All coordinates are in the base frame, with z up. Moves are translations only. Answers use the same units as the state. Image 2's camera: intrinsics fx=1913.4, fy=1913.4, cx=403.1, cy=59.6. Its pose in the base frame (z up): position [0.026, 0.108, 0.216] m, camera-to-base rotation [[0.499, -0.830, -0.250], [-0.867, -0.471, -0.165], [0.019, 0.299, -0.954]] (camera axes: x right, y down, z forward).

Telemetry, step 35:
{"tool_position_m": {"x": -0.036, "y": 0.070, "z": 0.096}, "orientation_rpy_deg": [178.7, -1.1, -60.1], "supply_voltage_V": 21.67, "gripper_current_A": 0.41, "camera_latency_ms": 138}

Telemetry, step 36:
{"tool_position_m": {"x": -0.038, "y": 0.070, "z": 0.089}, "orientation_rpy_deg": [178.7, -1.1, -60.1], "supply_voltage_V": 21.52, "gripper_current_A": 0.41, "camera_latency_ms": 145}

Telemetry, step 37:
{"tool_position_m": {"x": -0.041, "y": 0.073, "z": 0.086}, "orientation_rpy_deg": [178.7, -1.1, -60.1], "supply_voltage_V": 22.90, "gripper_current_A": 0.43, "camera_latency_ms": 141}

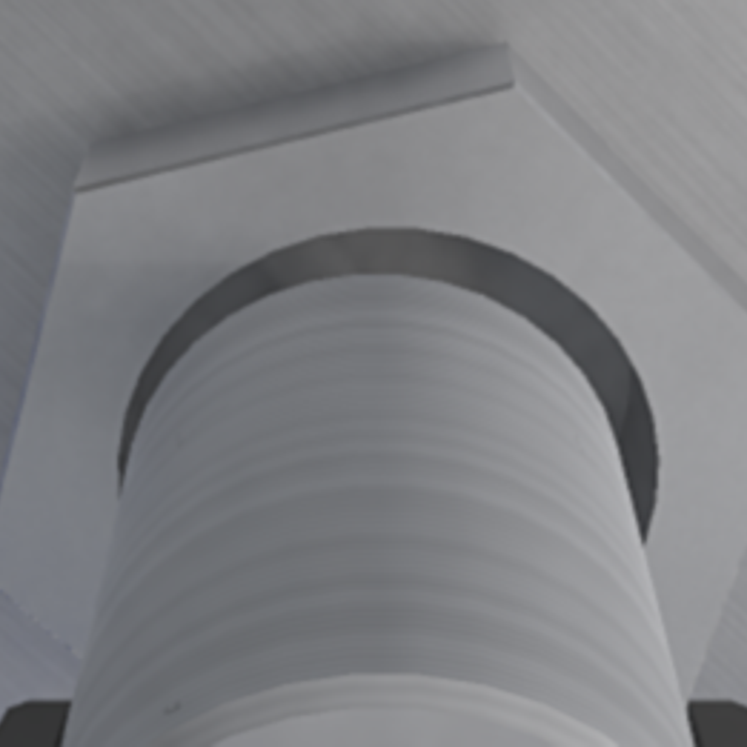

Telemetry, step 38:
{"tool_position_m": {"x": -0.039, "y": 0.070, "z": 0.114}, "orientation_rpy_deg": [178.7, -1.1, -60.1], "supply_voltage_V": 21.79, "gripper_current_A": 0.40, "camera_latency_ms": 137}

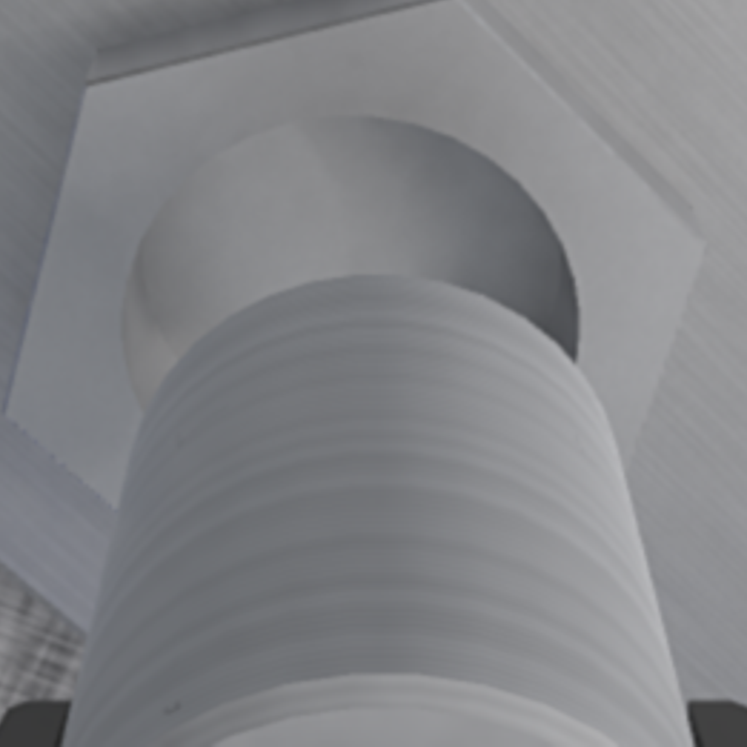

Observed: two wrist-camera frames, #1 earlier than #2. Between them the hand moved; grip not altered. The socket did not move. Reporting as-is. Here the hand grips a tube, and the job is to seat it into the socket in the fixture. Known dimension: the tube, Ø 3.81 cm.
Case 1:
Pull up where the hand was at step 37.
{"x": -0.041, "y": 0.073, "z": 0.086}
